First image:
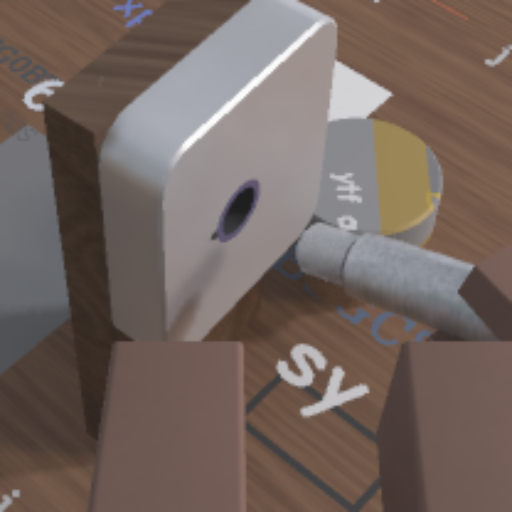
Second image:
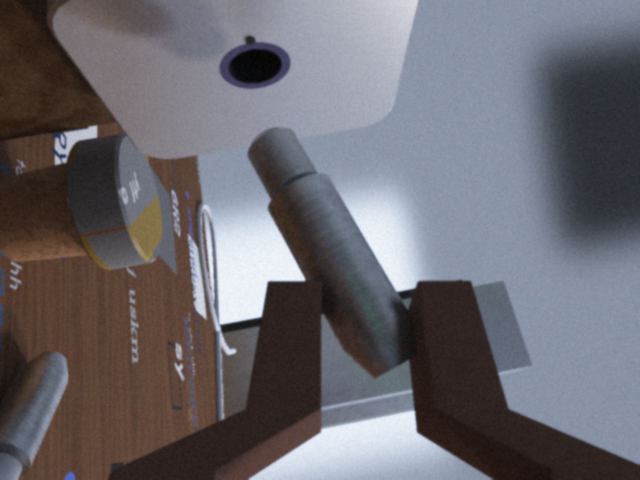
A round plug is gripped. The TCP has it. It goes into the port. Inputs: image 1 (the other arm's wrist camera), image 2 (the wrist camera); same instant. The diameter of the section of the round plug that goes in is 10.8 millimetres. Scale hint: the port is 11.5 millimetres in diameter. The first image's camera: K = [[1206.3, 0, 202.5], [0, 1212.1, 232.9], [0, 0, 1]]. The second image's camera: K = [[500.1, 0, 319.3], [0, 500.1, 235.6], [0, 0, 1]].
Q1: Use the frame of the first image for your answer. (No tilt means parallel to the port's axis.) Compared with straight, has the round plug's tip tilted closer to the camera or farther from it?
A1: Farther from the camera.
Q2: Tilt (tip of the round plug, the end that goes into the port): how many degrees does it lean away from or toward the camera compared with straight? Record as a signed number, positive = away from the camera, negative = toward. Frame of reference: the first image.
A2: 15°
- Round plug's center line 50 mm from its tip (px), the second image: [391, 359]
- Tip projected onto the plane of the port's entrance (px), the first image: [242, 207]
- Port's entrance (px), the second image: [255, 66]
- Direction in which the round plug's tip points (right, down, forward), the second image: [-0.47, -0.84, 0.28]
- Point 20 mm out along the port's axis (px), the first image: [315, 257]
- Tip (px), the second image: [267, 139]
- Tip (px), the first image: [307, 245]
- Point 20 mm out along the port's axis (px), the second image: [269, 149]
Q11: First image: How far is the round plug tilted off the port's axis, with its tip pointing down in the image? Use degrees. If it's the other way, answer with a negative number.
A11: 10
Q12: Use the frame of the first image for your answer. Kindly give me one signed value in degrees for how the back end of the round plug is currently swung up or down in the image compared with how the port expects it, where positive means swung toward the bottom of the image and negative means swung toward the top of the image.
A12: -10°
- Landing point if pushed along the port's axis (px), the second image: [255, 70]
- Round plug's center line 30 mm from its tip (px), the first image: [431, 289]
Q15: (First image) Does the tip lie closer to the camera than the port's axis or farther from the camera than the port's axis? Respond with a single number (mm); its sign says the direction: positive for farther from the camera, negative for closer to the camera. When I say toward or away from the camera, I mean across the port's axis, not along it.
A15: 1
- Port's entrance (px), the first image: [238, 210]
